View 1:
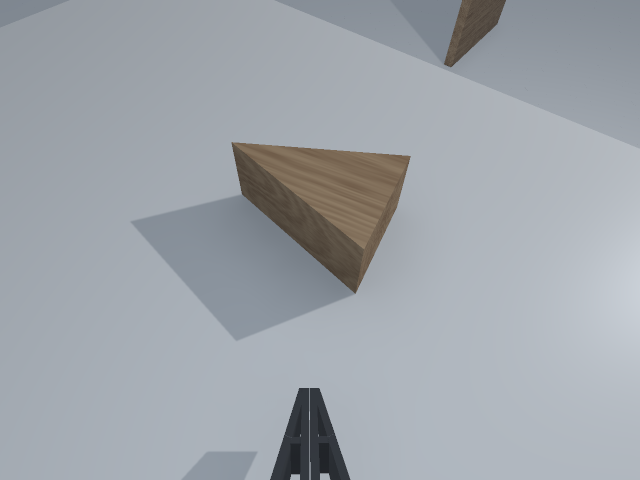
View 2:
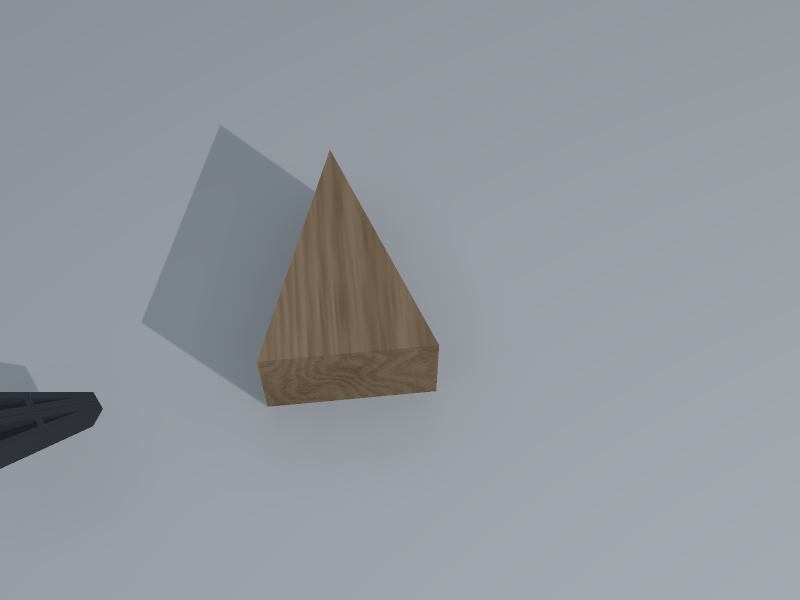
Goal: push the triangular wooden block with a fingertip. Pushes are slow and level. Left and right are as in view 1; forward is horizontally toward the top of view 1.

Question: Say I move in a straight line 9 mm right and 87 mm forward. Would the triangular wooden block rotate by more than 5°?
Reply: Yes
